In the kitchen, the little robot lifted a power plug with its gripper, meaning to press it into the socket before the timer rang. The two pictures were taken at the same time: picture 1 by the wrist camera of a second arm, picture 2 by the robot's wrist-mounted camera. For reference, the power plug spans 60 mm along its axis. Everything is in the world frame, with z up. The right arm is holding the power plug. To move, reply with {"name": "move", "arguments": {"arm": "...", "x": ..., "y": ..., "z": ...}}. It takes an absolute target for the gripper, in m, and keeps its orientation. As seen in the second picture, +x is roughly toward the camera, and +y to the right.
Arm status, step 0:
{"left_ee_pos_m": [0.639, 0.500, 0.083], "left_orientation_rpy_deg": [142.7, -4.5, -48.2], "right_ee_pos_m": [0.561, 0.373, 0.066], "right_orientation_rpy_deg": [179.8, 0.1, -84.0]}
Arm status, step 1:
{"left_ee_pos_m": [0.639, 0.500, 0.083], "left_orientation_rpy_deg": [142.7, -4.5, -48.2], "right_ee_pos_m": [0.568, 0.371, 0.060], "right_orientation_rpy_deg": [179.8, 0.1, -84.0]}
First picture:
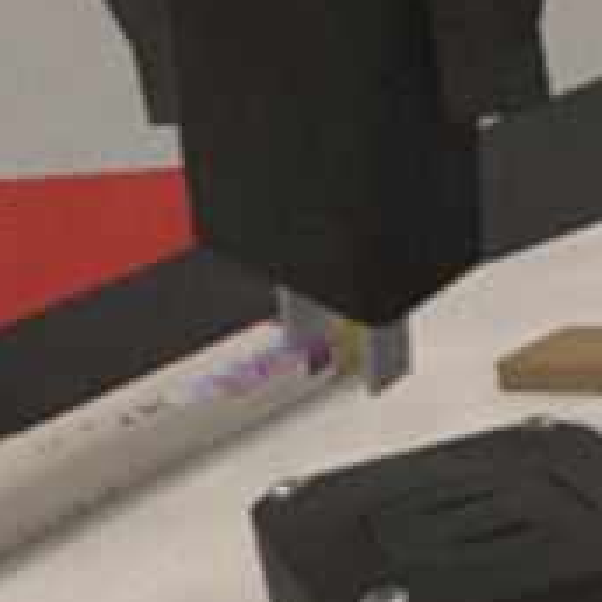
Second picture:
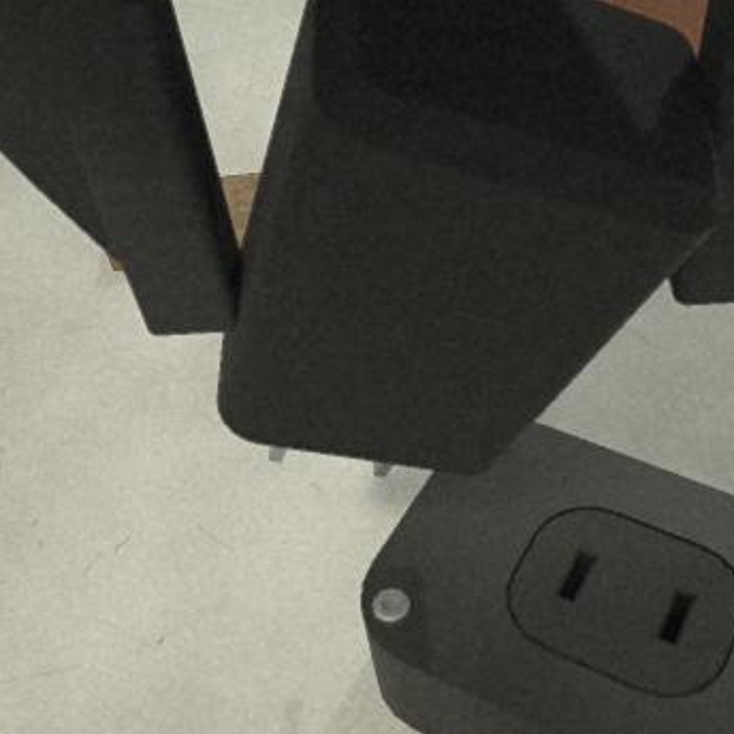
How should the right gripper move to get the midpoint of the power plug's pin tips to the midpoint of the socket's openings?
{"name": "move", "arguments": {"arm": "right", "x": 0.582, "y": 0.407, "z": 0.051}}
